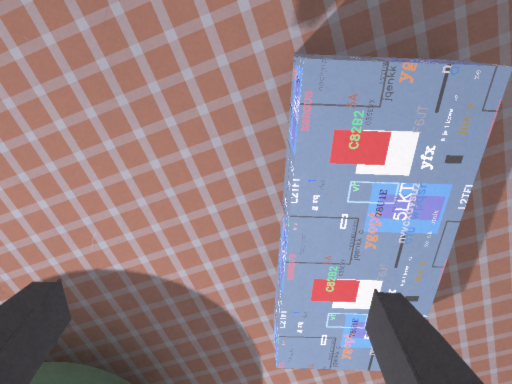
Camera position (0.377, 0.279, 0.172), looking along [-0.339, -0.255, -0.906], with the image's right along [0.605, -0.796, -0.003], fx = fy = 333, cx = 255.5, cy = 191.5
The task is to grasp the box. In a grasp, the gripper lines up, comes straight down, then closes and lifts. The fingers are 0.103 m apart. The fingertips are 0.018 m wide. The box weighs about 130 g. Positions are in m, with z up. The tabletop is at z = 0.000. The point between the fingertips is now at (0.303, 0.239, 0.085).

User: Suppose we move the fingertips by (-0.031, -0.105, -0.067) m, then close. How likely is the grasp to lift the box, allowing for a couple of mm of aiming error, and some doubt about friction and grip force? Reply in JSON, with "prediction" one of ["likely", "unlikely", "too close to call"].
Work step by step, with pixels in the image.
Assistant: Open fingertips: (257, 331) and (420, 336)
Their height above the table: 0.019 m
Way in: clear.
The fingers overlap it by 0.018 m from their tips.
Width at the pads: 0.079 m
Once gripped, the pads press on it head-on.
Weight: about 130 g
Center of mass: (358, 230), 0.076 m horizontally from the middle of where it's gripped
The pads can hold that.
Answer: {"prediction": "likely"}

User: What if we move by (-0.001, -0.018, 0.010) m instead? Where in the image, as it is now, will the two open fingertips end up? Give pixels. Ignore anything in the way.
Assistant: (99, 349) and (413, 358)

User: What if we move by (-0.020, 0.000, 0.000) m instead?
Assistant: (44, 332) and (330, 340)
